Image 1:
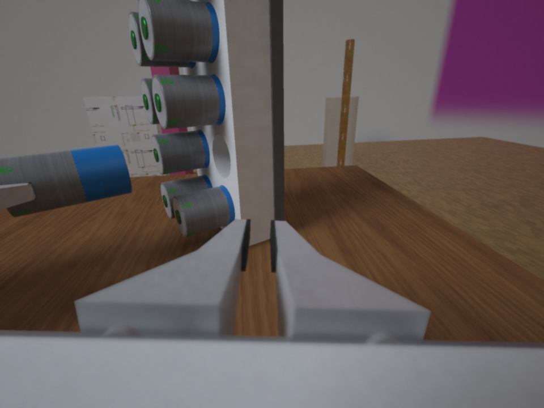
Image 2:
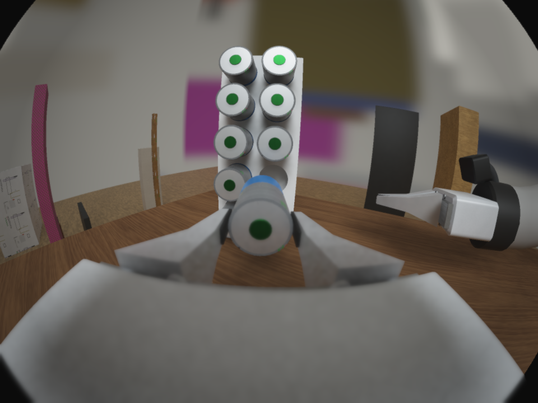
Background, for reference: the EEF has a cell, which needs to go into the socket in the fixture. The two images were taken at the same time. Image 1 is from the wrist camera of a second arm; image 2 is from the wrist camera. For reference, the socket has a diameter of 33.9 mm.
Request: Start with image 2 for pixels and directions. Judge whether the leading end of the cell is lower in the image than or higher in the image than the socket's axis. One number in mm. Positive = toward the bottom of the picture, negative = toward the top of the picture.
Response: 0
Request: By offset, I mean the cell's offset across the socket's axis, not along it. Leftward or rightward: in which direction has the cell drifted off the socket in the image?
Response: Leftward
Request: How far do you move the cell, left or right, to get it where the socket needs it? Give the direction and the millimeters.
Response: 8 mm right
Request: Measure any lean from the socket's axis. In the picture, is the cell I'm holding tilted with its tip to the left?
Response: Yes
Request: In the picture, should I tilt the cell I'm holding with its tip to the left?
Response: No
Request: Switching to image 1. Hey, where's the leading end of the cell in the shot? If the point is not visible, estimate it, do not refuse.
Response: [124, 169]
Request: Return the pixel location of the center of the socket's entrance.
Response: [221, 156]
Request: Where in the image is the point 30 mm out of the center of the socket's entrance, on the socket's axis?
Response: [182, 162]
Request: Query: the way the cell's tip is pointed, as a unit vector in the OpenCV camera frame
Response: [0.80, -0.26, 0.55]
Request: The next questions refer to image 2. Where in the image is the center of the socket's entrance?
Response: [273, 179]
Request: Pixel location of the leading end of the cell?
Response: [261, 195]
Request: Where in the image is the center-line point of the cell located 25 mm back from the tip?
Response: [261, 205]
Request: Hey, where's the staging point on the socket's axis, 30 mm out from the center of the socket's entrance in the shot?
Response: [272, 185]
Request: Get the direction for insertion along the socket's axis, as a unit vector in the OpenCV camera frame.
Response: [0.04, -0.30, 0.95]
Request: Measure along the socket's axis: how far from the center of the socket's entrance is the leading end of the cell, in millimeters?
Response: 67 mm
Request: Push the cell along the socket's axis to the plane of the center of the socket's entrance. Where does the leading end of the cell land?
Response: [266, 179]
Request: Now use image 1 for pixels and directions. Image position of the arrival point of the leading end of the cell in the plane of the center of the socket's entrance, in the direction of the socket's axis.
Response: [217, 155]
